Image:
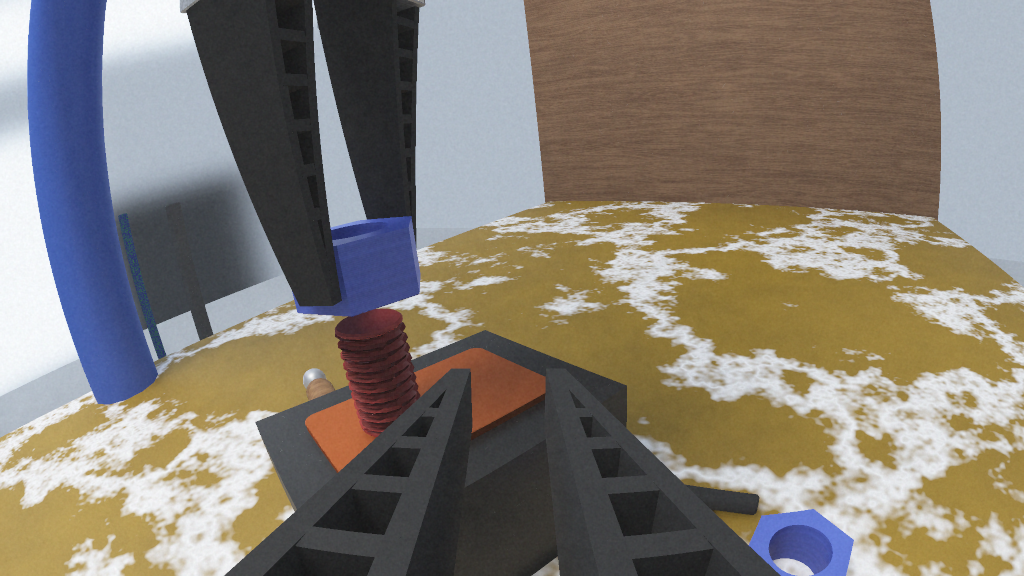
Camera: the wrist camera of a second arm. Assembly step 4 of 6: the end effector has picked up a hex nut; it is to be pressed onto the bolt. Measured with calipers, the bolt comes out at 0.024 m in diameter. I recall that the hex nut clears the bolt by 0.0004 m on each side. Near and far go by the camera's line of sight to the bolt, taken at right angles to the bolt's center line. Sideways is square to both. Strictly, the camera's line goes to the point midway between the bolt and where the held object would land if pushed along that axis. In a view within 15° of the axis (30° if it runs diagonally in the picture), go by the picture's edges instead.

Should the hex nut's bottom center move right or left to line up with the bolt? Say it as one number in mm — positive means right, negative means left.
0.1
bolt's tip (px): (368,320)
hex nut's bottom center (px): (361,293)
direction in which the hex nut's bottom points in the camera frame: [0.11, 0.94, 0.31]
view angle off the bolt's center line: 70.8°
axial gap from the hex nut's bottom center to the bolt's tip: 9.6 mm
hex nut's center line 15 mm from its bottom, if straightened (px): (352,247)
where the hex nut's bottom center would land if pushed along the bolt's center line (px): (367,320)
